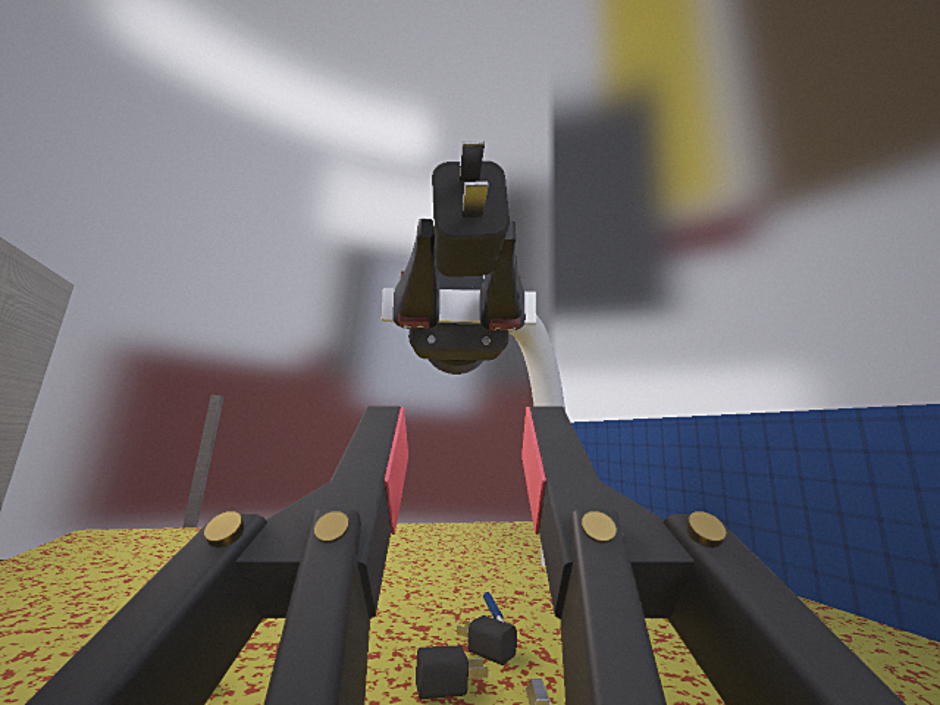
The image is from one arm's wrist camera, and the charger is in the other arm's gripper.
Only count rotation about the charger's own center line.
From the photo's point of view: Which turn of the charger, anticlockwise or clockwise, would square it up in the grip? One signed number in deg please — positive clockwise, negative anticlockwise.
5
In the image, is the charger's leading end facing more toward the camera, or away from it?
toward
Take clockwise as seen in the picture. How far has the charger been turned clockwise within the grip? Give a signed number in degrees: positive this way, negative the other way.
-5
